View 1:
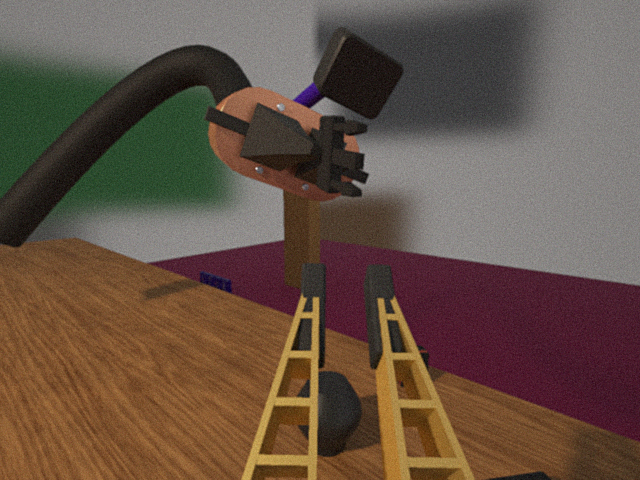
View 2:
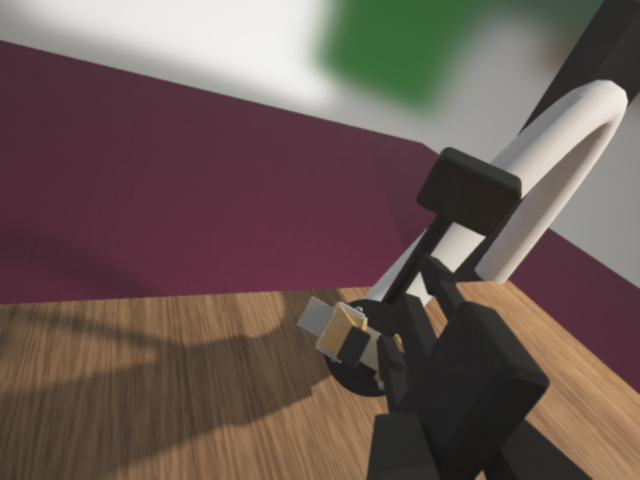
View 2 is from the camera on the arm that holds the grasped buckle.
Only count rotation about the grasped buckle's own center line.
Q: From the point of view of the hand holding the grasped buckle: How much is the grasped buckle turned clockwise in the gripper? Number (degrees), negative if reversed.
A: +20
